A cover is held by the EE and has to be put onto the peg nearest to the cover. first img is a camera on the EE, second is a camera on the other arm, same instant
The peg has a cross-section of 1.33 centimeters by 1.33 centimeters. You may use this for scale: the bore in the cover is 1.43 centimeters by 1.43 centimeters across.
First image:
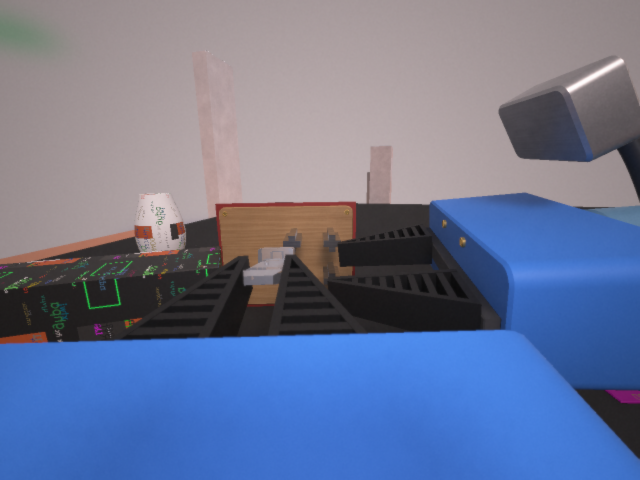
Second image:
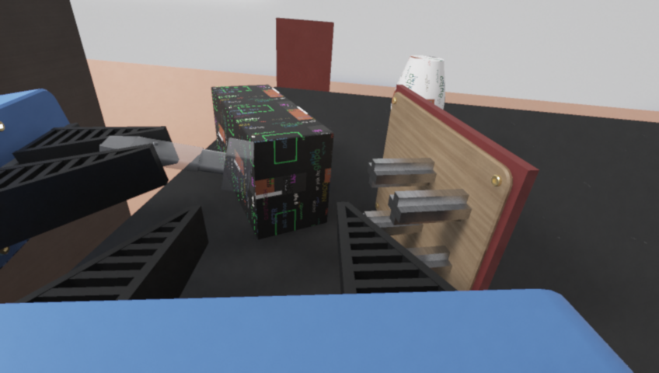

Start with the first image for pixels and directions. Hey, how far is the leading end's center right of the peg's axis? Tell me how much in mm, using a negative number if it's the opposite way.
-2.9
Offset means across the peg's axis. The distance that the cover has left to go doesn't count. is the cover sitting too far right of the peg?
no
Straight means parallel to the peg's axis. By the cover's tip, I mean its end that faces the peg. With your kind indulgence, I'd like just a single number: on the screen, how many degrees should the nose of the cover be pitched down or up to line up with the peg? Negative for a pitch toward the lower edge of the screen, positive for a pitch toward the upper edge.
+12°
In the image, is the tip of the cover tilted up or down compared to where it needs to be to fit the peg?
down
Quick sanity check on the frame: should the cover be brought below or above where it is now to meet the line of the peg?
Below
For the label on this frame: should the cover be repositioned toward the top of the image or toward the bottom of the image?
Bottom
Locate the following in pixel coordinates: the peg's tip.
(291, 244)
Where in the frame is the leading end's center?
(278, 263)
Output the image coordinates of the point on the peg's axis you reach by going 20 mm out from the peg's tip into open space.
(289, 251)
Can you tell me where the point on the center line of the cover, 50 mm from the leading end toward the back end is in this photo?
(262, 276)
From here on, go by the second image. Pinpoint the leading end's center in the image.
(250, 167)
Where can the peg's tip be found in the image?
(372, 173)
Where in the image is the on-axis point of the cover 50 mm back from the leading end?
(127, 148)
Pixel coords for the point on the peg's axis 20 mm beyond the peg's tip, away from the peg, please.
(331, 174)
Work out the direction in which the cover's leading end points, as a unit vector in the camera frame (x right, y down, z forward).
[0.94, 0.14, 0.29]
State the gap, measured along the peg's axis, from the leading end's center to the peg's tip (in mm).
57.5 mm
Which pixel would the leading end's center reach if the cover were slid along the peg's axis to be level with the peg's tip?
(371, 165)
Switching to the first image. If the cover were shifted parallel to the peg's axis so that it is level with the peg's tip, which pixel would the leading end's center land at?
(287, 240)
